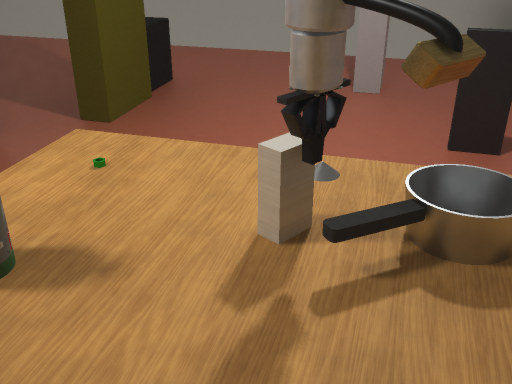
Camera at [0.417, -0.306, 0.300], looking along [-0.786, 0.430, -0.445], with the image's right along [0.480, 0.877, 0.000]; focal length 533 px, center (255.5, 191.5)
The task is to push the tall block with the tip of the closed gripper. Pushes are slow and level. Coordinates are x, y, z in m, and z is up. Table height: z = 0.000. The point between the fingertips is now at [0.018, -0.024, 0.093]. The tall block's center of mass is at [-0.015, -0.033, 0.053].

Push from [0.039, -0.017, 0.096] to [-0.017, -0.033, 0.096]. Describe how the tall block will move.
It starts to tip over.
